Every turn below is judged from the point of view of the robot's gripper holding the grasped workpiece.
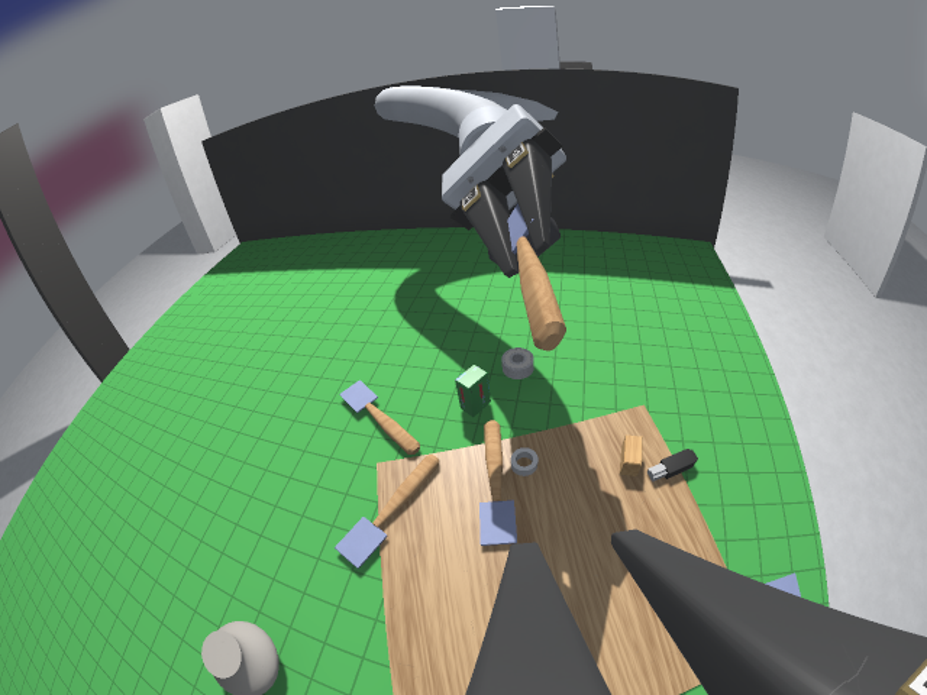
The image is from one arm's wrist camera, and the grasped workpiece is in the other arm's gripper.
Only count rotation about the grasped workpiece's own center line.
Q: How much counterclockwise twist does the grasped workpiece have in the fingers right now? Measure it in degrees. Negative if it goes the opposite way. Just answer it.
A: -15.9

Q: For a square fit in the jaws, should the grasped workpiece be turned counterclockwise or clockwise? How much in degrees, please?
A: 15.9° counterclockwise
